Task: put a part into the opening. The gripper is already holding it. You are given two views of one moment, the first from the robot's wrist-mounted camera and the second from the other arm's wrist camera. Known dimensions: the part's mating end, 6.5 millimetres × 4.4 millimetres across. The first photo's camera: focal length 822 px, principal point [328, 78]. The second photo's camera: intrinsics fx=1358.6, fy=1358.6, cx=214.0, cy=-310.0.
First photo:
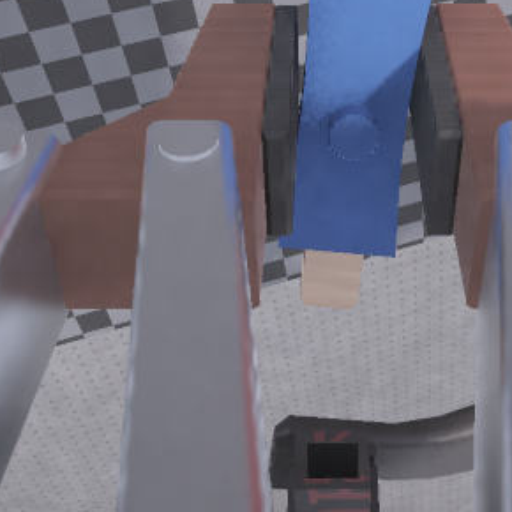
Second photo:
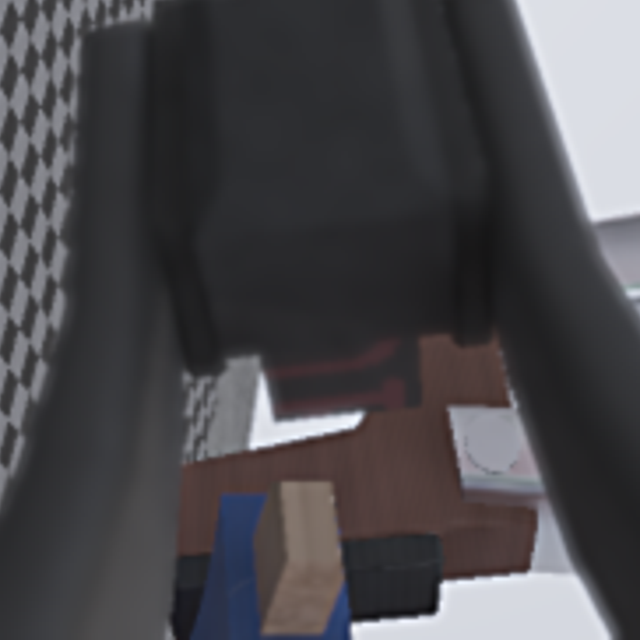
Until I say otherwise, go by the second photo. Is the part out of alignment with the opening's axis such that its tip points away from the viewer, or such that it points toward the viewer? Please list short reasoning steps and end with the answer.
Tip at [310, 520]
10 mm back along its center line: [284, 592]
If it were straight, that would be at [319, 570]
The difference has a component of 17.7 px toward the viewer
At about 15.45 px/mm, that's 17.7 / 15.45 = 1.1 mm
Its back end leans asin(1.1 / 10) = 6° that way, so its tip points away from the viewer
=> away
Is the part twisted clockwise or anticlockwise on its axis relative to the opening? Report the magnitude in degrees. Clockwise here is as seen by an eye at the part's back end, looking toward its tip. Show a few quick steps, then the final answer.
Across its tip, its midline runs from [284, 520] to [335, 520]
Matched to the opening, that would run from [284, 520] to [335, 520]
So it's rolled about 0°
=> 0 degrees
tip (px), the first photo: [327, 297]
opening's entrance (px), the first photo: [331, 459]
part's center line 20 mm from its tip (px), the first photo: [347, 141]
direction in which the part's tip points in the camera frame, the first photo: [-0.11, 0.93, 0.34]
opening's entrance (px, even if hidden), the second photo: [335, 322]
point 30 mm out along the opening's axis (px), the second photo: [361, 521]
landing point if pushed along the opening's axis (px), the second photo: [272, 328]
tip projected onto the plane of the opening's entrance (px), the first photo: [331, 434]
